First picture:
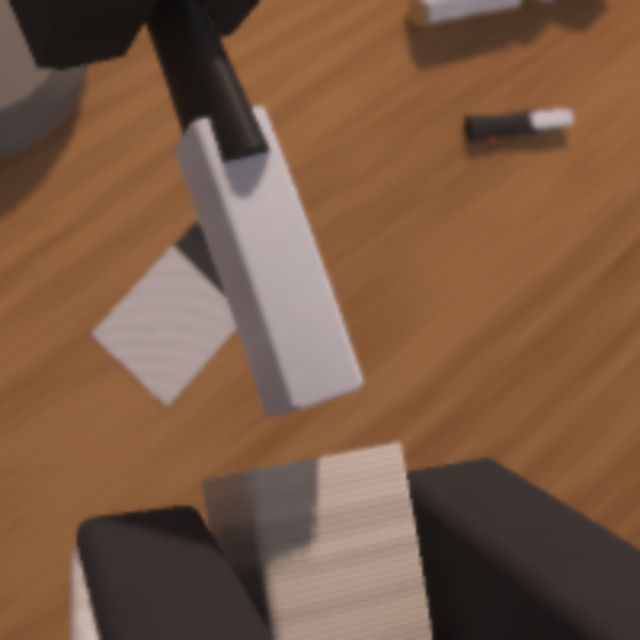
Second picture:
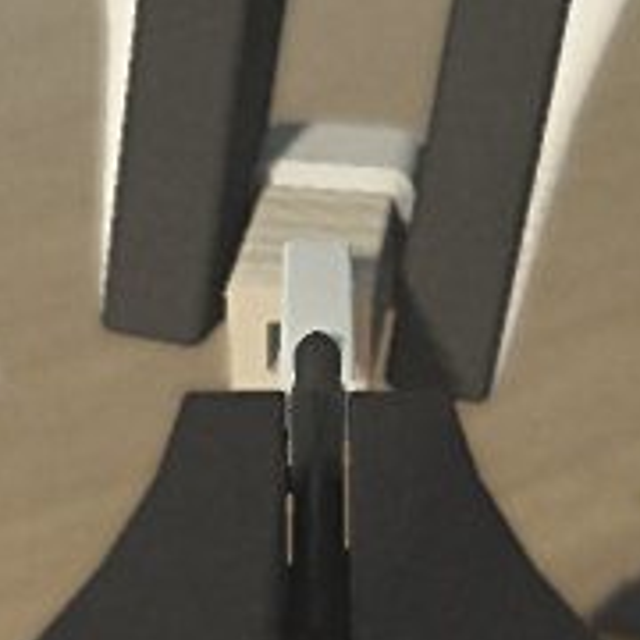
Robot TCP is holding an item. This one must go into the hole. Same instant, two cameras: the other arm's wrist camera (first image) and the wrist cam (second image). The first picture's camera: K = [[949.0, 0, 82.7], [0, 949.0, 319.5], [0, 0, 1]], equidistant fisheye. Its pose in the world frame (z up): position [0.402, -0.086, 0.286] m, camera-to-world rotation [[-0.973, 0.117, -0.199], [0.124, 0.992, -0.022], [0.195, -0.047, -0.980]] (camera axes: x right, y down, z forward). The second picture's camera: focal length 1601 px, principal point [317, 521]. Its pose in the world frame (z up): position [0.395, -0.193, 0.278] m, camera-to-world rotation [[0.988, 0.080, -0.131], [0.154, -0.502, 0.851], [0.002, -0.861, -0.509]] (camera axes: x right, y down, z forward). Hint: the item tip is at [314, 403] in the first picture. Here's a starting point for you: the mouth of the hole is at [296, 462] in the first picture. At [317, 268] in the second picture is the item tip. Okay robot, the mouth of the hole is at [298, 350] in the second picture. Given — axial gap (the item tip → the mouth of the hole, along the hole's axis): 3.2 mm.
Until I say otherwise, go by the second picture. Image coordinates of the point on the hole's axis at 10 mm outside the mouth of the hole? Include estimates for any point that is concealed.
[277, 424]
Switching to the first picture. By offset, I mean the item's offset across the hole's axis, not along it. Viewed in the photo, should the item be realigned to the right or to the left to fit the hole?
Left
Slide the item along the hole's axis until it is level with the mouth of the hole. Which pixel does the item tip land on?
[324, 455]
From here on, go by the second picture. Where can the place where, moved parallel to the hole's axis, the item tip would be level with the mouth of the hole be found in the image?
[323, 246]
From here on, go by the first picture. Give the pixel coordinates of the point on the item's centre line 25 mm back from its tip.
[183, 37]
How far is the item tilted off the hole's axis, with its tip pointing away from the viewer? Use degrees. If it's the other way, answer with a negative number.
4
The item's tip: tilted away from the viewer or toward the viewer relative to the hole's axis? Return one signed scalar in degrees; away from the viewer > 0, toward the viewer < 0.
4
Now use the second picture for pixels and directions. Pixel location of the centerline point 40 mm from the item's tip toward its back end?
[317, 638]
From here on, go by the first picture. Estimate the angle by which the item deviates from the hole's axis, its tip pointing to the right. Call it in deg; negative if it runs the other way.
8
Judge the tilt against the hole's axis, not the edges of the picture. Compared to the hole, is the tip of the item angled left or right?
Right.
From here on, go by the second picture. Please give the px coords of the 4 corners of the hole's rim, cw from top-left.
[265, 320], [331, 325], [331, 380], [267, 374]
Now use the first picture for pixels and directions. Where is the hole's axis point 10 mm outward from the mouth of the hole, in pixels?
[271, 326]
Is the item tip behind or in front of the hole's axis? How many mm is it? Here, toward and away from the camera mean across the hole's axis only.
In front, 10 mm
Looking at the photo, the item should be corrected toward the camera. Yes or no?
No
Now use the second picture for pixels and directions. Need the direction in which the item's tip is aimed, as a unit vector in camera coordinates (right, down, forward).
[0.00, -0.64, 0.77]
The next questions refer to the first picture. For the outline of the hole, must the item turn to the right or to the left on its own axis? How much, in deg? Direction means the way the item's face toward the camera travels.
0°
